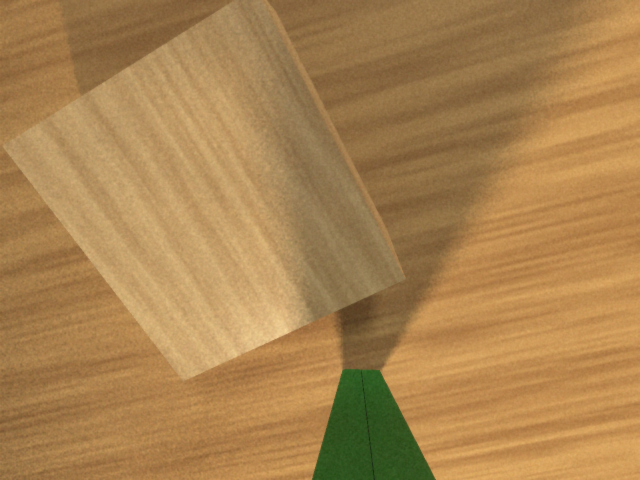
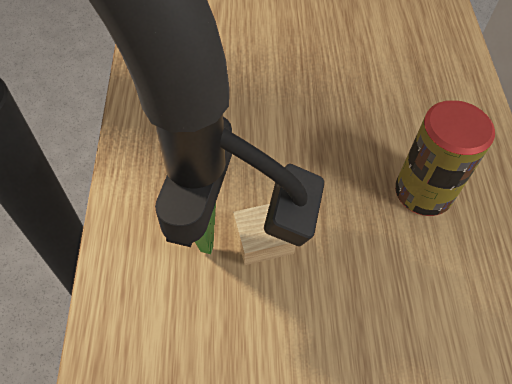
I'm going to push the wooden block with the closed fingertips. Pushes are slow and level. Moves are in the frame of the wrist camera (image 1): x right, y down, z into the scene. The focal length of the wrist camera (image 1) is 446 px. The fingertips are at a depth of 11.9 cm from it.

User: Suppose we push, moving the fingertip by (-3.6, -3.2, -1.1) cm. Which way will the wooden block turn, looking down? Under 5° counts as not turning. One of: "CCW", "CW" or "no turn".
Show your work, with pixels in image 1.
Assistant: The push goes from (359, 383) to (214, 265).
In image 1, it goes mostly left.
The center of mass is at (230, 195). Projected to the push's height, it's at (238, 184).
The push's line passes below the center of mass.
Pushing left, below the center of mass, turns it clockwise.
Answer: CW

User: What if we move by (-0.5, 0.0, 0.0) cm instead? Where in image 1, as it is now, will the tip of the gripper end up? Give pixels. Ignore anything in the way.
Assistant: (342, 383)

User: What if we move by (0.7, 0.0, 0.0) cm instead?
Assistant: (384, 383)
